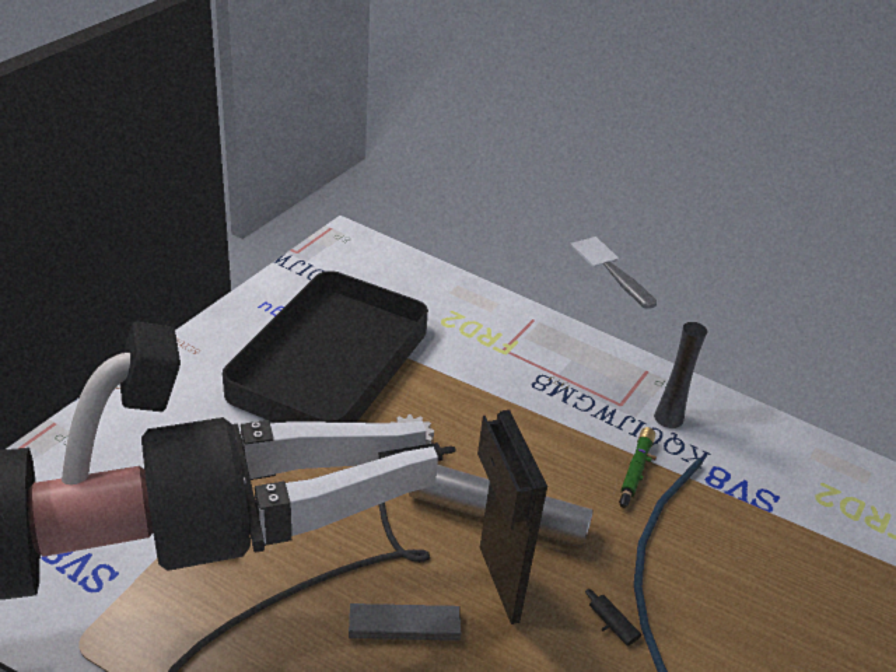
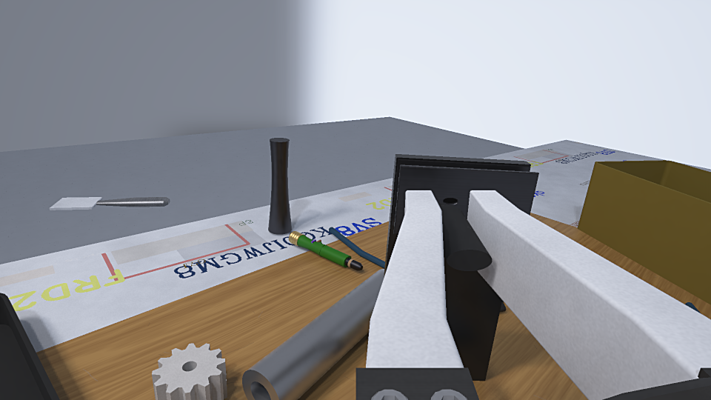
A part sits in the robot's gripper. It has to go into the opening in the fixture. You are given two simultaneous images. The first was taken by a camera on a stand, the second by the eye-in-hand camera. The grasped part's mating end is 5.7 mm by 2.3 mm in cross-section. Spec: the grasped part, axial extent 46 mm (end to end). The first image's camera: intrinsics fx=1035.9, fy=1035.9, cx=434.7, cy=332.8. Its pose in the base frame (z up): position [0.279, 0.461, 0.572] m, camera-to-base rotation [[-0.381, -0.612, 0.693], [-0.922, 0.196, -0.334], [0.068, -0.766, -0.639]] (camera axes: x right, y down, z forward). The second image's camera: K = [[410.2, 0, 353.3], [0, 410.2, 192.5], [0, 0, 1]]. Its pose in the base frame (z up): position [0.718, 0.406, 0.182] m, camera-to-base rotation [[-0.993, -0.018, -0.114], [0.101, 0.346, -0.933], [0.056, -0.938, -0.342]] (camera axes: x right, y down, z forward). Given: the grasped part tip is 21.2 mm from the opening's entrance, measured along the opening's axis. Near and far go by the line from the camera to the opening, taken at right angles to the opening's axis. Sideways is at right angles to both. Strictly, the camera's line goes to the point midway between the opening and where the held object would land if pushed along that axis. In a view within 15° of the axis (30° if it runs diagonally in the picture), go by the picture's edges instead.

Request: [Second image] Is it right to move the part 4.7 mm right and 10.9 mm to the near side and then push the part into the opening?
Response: Not yet. That move goes the wrong way. Move the part 4.7 mm right and 10.9 mm to the far side. Then slide it straight in.
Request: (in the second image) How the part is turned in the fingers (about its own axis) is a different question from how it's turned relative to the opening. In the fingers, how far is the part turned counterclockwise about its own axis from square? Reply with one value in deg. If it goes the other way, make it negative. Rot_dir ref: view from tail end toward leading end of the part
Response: -2
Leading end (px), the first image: [455, 448]
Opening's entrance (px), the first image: [492, 462]
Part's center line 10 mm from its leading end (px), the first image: [439, 451]
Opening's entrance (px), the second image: [450, 201]
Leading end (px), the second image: [439, 204]
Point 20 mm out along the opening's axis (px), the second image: [461, 218]
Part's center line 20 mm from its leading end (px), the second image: [450, 224]
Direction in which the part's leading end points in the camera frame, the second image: [0.00, -0.34, 0.94]
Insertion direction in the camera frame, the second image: [0.00, -0.34, 0.94]
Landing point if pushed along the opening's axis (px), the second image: [430, 187]
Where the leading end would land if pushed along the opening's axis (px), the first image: [488, 443]
